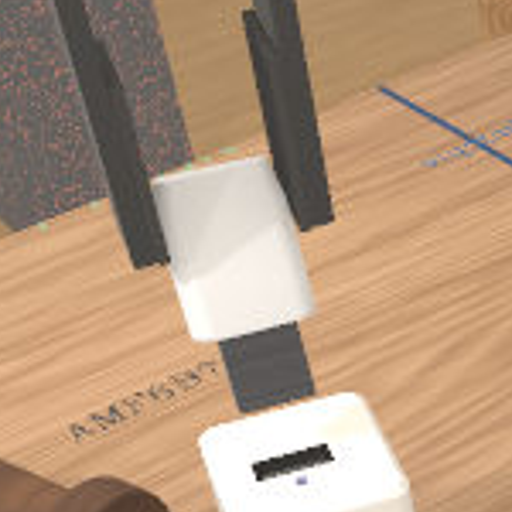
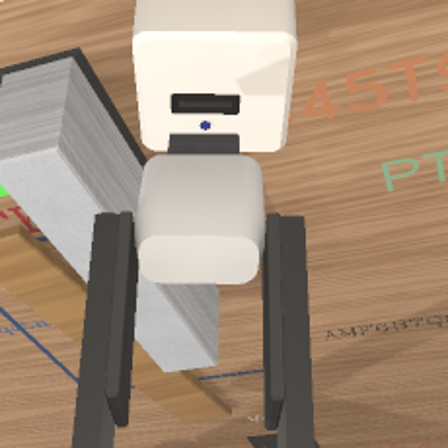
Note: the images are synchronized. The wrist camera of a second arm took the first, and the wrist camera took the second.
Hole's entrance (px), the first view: (292, 462)
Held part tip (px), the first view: (277, 401)
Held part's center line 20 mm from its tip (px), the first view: (239, 272)
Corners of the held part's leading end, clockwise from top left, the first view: (236, 408), (312, 388), (317, 394), (241, 415)
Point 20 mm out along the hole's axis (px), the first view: (266, 356)
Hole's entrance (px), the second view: (205, 104)
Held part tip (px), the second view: (204, 144)
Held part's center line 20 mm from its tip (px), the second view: (201, 204)
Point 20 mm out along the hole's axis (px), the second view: (202, 189)
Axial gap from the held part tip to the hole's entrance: 11 mm
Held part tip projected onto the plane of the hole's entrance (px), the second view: (205, 99)
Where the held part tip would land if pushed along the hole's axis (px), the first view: (291, 457)
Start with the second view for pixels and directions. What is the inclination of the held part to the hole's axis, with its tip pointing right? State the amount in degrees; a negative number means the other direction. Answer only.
0.6
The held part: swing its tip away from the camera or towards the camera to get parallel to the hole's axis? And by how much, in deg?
21.0 deg towards
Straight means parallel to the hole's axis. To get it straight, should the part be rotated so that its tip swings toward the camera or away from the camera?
Toward the camera
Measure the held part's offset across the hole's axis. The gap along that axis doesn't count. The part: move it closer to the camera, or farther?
Farther
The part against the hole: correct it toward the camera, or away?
away
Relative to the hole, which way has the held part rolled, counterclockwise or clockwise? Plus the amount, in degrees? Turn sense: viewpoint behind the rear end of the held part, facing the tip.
0.0 deg
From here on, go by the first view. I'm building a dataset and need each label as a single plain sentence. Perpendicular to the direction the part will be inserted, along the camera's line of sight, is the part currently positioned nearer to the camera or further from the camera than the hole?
It is positioned further from the camera.
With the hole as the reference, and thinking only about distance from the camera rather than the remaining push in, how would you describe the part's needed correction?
Closer to the camera
